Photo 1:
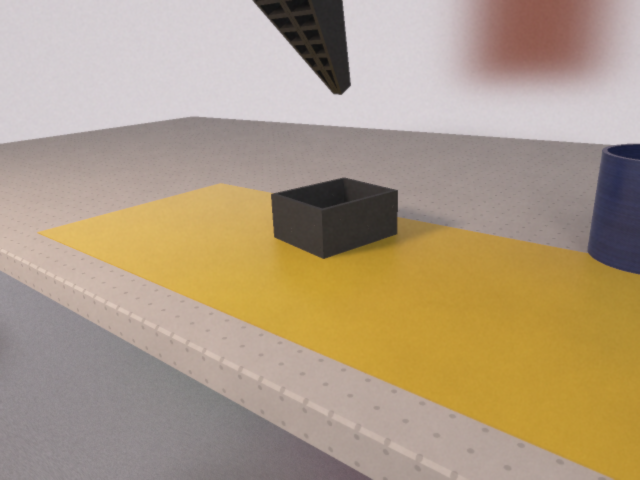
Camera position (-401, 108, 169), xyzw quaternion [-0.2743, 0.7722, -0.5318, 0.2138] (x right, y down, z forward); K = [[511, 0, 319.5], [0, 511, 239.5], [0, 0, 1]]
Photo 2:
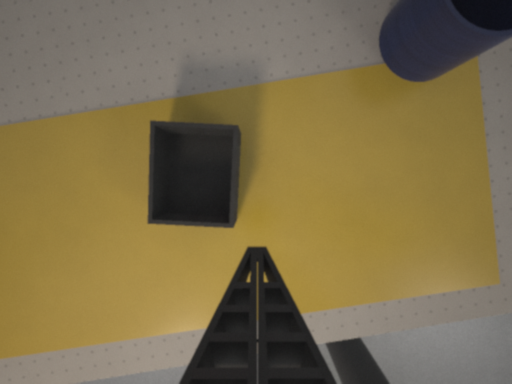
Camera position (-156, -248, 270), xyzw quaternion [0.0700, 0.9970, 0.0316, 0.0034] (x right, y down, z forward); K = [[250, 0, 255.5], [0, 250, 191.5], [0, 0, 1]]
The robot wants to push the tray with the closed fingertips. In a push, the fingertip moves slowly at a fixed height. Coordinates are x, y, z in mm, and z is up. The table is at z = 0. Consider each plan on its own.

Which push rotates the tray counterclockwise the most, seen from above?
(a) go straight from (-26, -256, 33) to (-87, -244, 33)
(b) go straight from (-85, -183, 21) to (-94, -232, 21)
(a)

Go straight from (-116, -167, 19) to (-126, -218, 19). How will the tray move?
It slides, and turns counterclockwise by about 10° (seen from above).

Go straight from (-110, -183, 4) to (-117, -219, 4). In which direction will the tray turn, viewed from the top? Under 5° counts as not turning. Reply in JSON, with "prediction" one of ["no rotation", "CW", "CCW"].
{"prediction": "CCW"}
